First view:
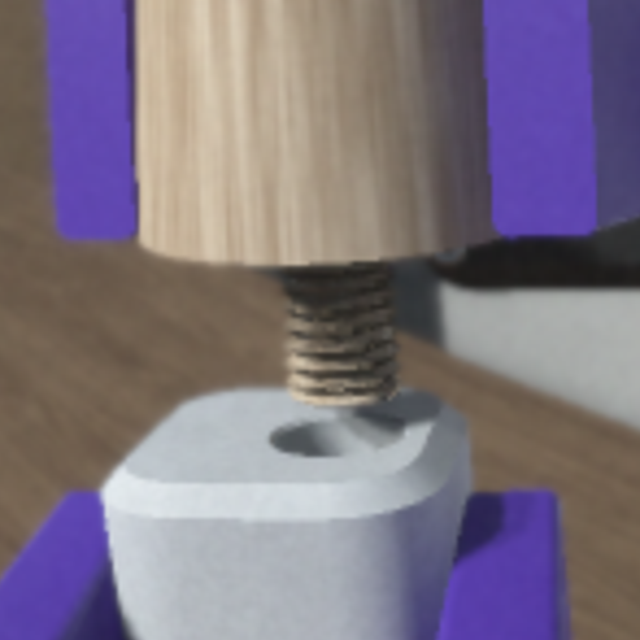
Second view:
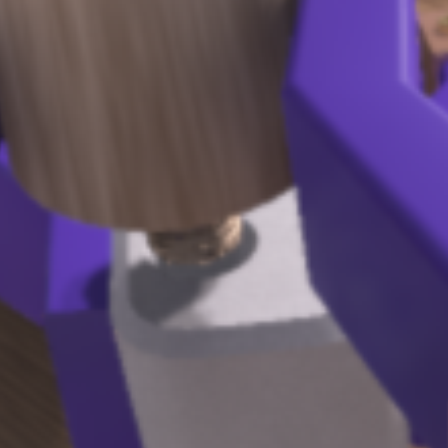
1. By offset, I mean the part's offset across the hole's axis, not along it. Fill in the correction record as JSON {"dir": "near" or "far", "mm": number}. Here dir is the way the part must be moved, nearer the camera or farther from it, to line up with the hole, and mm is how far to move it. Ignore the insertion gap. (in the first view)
{"dir": "near", "mm": 2.2}
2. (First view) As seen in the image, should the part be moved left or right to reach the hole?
Left
